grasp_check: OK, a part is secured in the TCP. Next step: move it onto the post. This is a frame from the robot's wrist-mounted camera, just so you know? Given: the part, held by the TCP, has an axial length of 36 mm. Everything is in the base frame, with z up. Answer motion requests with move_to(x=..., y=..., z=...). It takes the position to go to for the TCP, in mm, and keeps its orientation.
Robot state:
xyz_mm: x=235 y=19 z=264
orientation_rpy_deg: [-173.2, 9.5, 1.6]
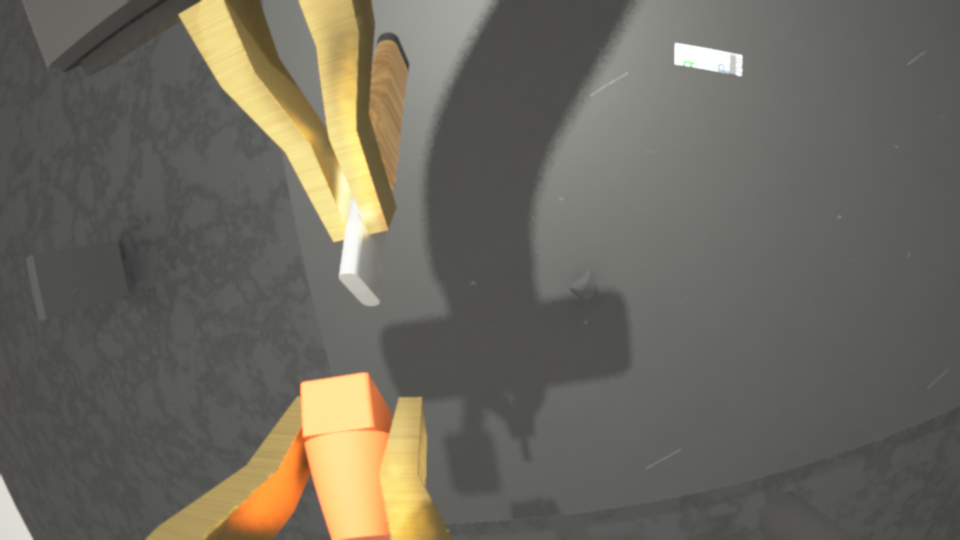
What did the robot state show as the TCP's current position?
x=235 y=19 z=264
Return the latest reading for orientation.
[-173.2, 9.5, 1.6]
